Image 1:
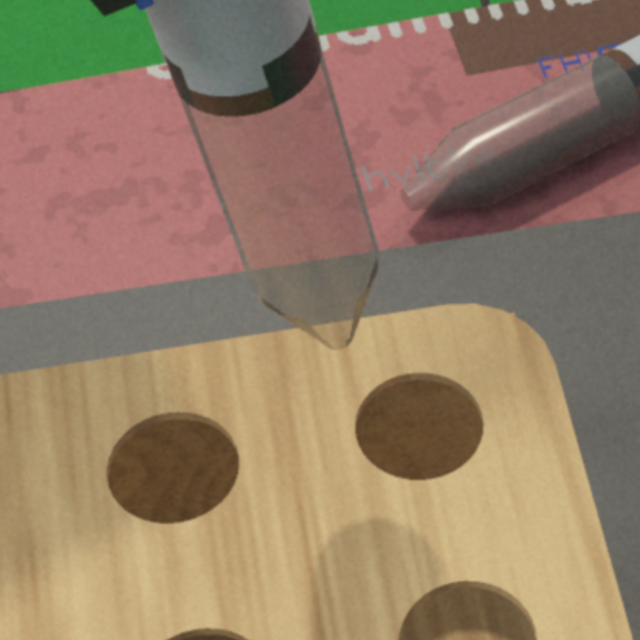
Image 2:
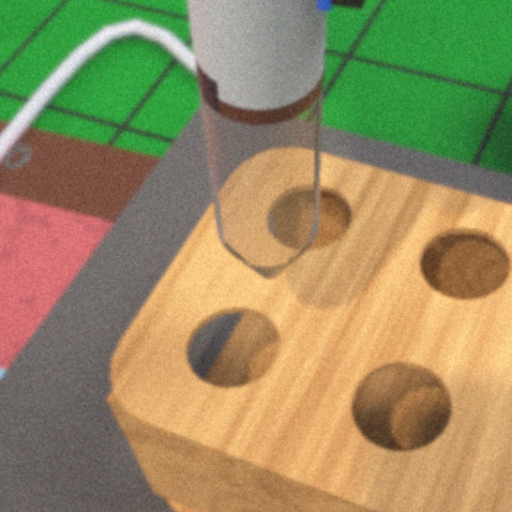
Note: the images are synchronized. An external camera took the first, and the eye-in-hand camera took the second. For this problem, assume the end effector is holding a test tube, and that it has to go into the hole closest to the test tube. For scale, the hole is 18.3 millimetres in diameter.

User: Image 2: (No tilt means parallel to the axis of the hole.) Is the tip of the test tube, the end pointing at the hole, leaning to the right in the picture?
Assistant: No

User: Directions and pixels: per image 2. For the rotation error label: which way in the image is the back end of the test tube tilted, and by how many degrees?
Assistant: Right, 4°

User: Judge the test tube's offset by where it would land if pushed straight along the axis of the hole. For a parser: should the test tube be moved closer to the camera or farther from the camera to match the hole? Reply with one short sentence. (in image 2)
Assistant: It should be moved farther from the camera.

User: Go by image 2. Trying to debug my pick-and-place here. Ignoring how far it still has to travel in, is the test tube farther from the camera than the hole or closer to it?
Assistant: Closer

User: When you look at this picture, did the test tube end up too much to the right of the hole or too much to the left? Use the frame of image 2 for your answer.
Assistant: right

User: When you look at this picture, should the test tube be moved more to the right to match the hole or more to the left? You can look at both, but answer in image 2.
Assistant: left

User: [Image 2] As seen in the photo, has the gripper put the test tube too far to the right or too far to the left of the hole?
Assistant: It has put it too far to the right.

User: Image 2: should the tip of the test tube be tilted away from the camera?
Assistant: no

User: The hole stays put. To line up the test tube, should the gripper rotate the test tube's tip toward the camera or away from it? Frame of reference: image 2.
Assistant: Rotate the tip 8° toward the camera.
